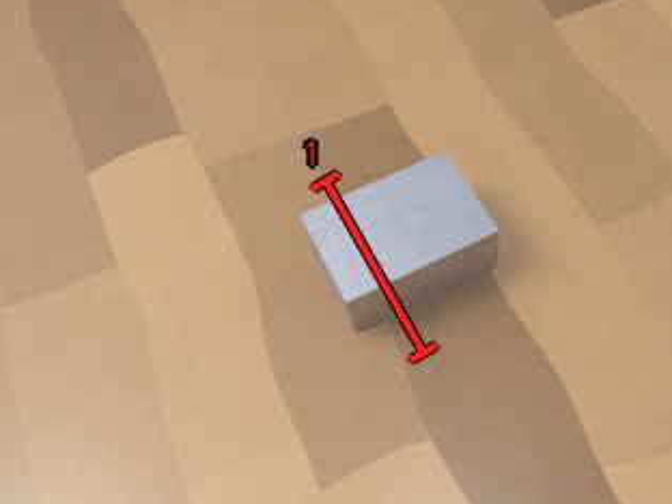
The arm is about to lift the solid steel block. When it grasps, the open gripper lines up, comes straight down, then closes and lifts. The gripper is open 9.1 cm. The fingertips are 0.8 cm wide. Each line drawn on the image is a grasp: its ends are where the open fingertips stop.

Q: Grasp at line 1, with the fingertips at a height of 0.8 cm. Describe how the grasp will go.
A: It's held firmly, and lifts cleanly.
